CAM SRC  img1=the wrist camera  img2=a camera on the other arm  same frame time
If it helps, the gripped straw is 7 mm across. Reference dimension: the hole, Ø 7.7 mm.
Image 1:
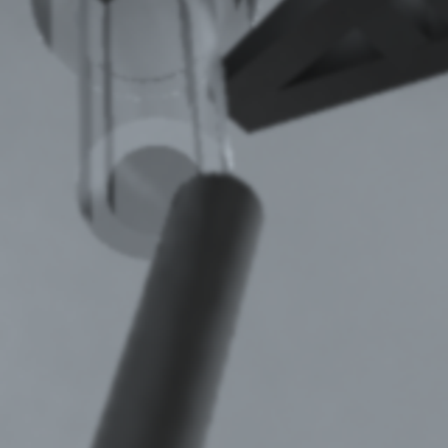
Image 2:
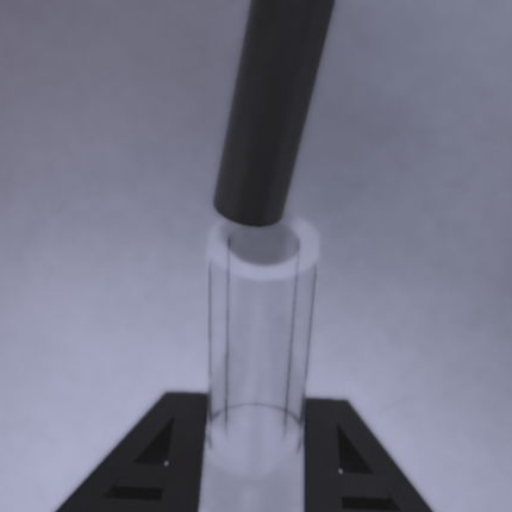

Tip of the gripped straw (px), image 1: (216, 215)
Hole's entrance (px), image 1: (155, 190)
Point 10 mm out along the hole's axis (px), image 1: (158, 256)
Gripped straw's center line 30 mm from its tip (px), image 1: (154, 427)
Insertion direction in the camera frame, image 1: [0.00, -0.67, 0.74]
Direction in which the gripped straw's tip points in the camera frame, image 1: [0.18, -0.64, 0.75]
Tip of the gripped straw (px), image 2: (248, 206)
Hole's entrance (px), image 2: (263, 242)
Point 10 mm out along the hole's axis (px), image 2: (267, 162)
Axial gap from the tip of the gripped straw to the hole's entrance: 7.9 mm
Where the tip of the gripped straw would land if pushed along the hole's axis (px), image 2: (246, 269)
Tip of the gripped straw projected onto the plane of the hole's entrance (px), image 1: (212, 164)

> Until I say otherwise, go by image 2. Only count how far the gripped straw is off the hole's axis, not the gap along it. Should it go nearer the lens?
No

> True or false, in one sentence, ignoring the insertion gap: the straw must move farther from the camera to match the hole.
True, it must move farther from the camera.

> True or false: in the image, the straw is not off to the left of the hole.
False

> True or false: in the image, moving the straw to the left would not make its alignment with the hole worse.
False

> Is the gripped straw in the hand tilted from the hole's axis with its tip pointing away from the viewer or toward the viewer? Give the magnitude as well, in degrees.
Toward, 6°
